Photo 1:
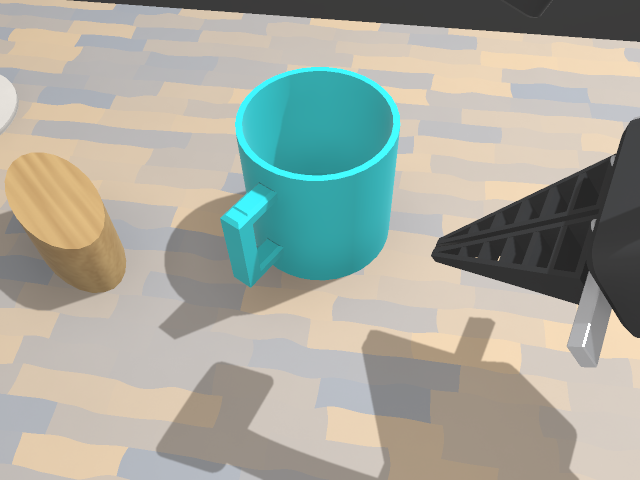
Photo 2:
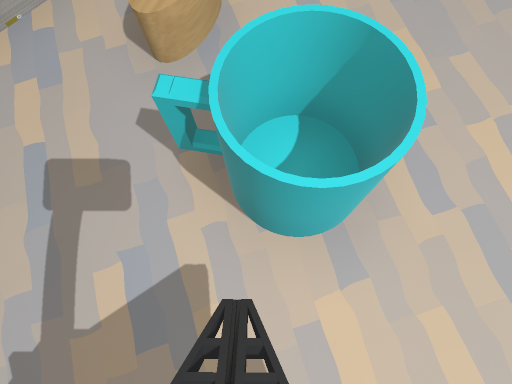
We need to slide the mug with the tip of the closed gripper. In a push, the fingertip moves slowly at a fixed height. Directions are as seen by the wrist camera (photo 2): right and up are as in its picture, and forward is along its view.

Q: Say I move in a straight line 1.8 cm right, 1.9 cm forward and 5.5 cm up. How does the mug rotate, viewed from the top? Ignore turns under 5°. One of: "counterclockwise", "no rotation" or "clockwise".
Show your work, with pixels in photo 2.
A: The push goes from [237, 303] to [280, 163].
In photo 2, it goes mostly up.
The center of mass is at [290, 143]. Projected to the push's height, it's at [294, 120].
The push's line passes through the center of mass.
Pushing up, through the center of mass, slides it with almost no turn.
Answer: no rotation
